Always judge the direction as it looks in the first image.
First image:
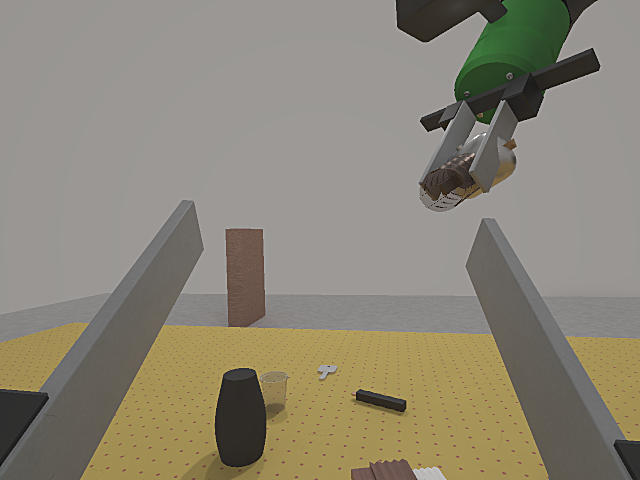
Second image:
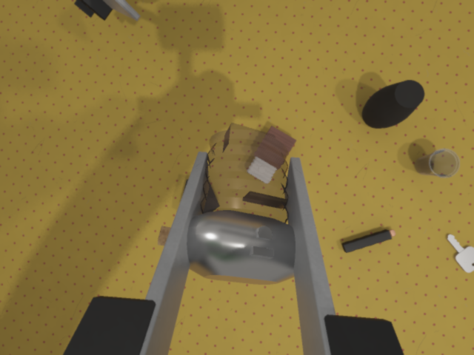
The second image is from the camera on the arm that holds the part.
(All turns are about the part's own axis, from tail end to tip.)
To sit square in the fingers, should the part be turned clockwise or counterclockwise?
clockwise
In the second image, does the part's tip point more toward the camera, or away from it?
away
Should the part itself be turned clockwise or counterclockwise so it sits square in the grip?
clockwise
